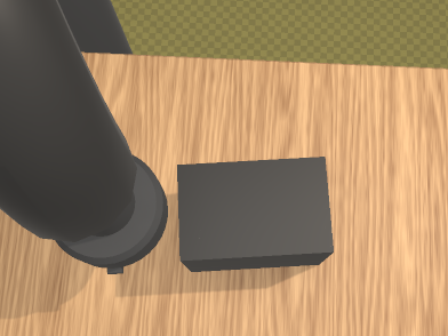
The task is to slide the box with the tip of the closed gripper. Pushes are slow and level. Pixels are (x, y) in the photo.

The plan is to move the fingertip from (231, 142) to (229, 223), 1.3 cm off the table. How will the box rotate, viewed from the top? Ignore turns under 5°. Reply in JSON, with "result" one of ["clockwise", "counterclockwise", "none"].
{"result": "counterclockwise"}
